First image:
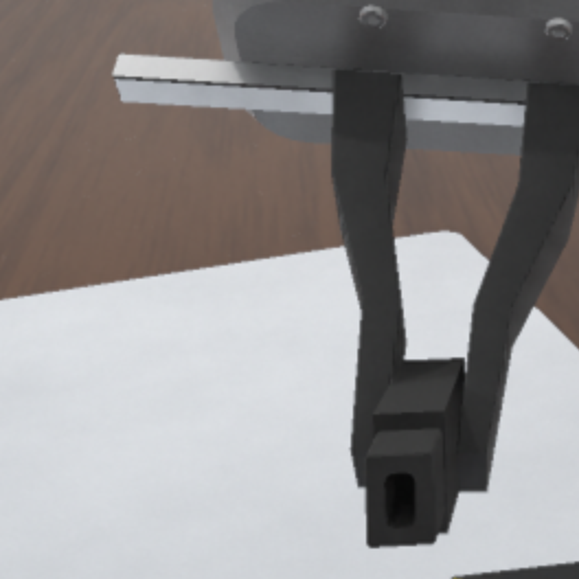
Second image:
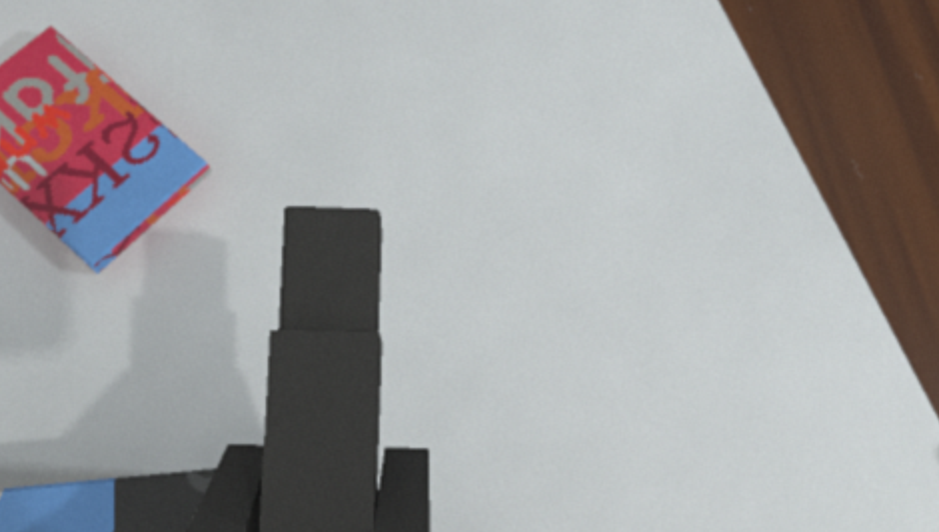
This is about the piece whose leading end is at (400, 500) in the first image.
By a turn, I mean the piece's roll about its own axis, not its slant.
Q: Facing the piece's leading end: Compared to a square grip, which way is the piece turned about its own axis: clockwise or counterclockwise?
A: Counterclockwise
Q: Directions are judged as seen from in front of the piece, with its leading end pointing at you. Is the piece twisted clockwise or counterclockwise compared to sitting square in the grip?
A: Counterclockwise
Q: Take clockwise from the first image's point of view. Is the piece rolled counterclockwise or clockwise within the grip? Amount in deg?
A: 5° counterclockwise
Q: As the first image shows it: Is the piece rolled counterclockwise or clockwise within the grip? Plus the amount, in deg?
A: 5° counterclockwise
